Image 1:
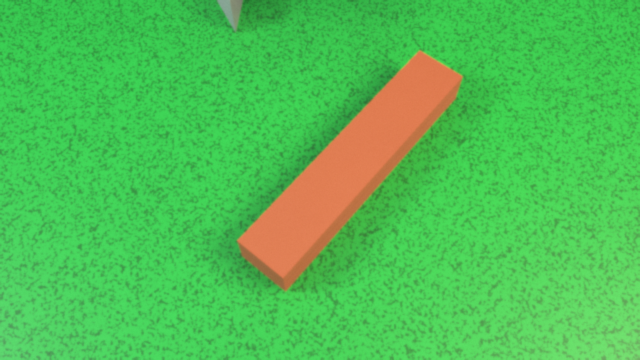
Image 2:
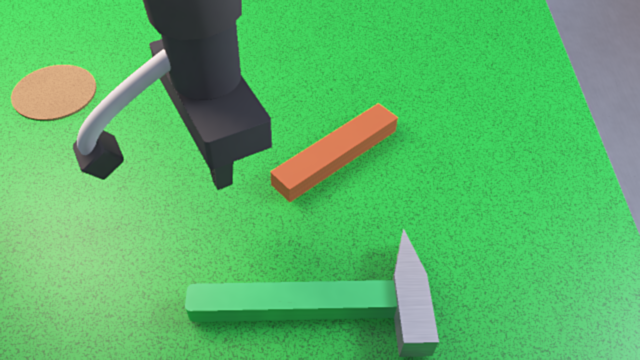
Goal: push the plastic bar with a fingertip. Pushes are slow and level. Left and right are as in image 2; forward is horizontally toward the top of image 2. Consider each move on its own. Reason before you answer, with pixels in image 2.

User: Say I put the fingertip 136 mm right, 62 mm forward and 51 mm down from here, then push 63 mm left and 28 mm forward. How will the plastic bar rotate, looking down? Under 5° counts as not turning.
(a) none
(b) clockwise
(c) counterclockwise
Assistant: Center of mass: (336, 150)
Path: (360, 171) to (302, 150)
Looking along the push, its line passes 19 mm left of the center of mass.
Pushing on the left turns it clockwise.
Answer: b

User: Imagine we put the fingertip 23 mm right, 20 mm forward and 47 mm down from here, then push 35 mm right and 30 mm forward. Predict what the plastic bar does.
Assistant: Center of mass: (336, 150)
Path: (252, 197) to (287, 175)
The line of the push goes through the center of mass.
That leaves almost no lever to turn it.
Answer: It slides along with almost no turn.

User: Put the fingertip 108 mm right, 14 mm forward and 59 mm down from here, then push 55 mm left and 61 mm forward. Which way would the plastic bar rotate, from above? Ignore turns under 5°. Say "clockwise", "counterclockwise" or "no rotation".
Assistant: Center of mass: (336, 150)
Path: (335, 211) to (284, 165)
Looking along the push, its line passes 56 mm left of the center of mass.
Pushing on the left turns it clockwise.
Answer: clockwise

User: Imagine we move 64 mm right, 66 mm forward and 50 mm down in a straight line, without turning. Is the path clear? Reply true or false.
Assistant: Path of the gripper's tip: (222, 183) to (293, 167)
Height above the table: 65 mm to 14 mm
After 88 mm, a finger hits the plastic bar at (277, 171).
Answer: false

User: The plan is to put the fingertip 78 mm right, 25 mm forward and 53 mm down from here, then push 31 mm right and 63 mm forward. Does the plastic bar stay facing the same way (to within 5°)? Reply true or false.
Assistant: Center of mass: (336, 150)
Path: (305, 198) to (334, 153)
Looking along the push, its line passes 1 mm right of the center of mass.
The fingertip meets that side 68° from head-on, so it slides along it, and the force ends up left of the center of mass.
That turns it clockwise.
Answer: false

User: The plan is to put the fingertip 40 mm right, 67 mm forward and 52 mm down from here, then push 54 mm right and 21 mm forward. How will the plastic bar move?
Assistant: Center of mass: (336, 150)
Path: (271, 166) to (321, 152)
Looking along the push, its line passes 1 mm left of the center of mass.
The fingertip meets that side 69° from head-on, so it slides along it, and the force ends up right of the center of mass.
That turns it counterclockwise.
Answer: It slides, and turns counterclockwise by about 15° (seen from above).

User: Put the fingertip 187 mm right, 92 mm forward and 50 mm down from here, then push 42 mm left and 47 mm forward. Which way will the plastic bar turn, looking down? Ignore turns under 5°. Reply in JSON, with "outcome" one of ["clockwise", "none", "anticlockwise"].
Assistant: Center of mass: (336, 150)
Path: (405, 151) to (365, 120)
Looking along the push, its line passes 55 mm right of the center of mass.
Pushing on the right turns it counterclockwise.
Answer: {"outcome": "anticlockwise"}
